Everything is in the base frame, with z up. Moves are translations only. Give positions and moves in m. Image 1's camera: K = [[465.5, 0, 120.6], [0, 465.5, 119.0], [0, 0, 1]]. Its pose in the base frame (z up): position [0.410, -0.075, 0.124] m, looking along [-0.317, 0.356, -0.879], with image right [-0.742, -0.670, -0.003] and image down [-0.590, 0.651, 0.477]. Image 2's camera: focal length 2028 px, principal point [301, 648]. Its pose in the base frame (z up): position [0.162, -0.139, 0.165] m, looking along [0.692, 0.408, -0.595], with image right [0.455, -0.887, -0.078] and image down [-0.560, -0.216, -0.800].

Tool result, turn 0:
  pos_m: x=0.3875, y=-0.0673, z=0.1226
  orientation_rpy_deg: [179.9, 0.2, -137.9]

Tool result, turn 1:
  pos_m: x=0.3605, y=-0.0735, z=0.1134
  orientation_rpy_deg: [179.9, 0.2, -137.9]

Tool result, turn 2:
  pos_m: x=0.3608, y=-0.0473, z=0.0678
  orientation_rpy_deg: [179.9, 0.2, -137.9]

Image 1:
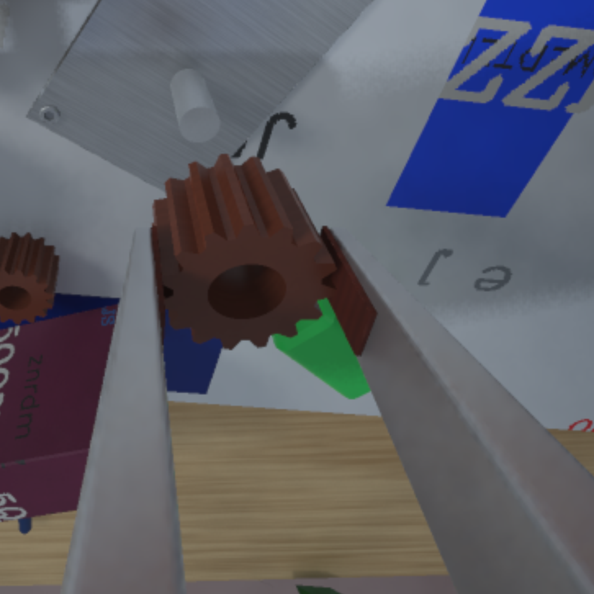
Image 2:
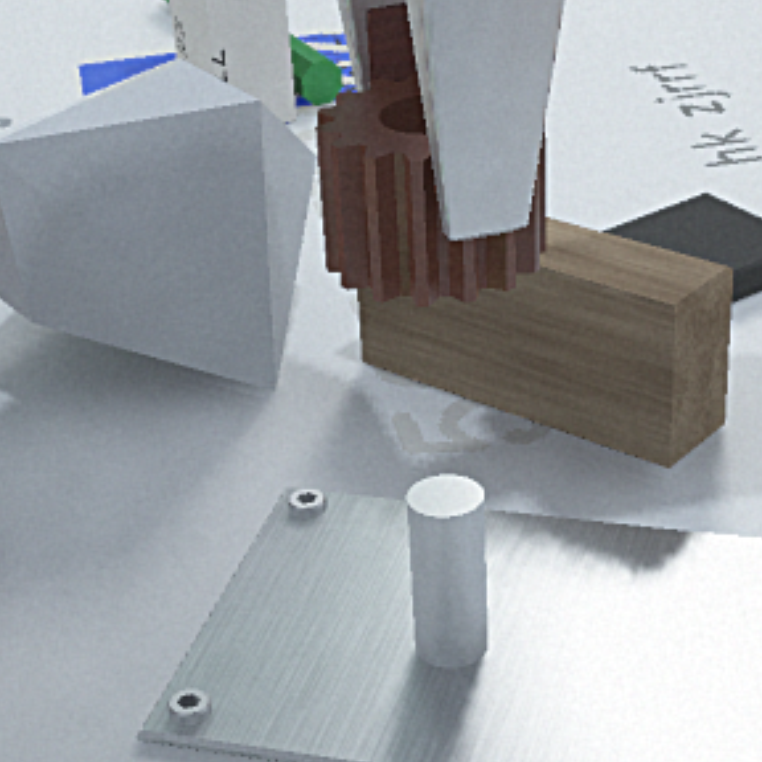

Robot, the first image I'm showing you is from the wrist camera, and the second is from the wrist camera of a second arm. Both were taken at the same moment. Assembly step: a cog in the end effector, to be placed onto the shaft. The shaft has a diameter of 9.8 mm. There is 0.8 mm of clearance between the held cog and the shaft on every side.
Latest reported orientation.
[179.9, 0.2, -137.9]
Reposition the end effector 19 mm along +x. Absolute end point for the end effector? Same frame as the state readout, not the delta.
x=0.3798, y=-0.0473, z=0.0678
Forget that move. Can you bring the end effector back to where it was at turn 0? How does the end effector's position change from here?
x=0.0267, y=-0.0200, z=0.0548
